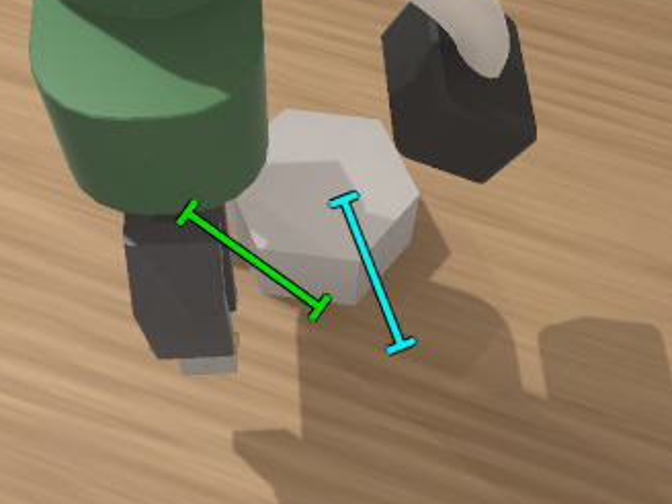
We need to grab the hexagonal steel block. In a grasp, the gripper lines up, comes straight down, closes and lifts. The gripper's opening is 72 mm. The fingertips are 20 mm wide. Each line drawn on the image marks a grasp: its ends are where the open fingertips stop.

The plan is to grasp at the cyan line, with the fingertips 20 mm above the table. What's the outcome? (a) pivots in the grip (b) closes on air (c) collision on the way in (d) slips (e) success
c
